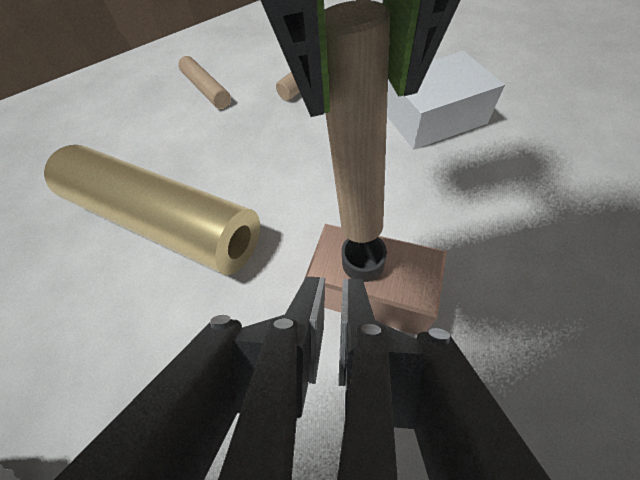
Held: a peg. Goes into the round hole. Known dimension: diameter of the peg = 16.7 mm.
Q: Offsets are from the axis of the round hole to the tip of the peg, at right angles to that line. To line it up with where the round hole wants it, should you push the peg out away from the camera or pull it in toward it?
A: Pull in
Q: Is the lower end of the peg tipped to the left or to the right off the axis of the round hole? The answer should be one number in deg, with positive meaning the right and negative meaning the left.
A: 4
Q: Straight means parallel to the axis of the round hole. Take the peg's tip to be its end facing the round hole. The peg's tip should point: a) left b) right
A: a
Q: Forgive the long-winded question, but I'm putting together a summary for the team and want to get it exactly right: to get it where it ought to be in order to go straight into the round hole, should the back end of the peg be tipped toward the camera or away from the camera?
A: Toward
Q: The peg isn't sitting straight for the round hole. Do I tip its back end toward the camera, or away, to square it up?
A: Toward
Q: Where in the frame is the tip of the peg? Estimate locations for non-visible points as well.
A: (362, 227)
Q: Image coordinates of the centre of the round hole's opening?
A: (363, 251)
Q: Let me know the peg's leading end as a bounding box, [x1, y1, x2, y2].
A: [344, 213, 380, 241]
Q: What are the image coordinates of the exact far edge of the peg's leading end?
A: (363, 213)
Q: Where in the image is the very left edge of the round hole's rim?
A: (344, 249)
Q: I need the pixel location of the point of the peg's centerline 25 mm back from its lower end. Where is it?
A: (359, 181)
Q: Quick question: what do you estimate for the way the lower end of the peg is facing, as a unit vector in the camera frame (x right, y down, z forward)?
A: [0.14, 0.59, 0.79]
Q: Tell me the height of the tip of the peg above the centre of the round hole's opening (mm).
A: 14.5
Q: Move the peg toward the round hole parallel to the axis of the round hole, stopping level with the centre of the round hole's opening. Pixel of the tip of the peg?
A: (361, 244)
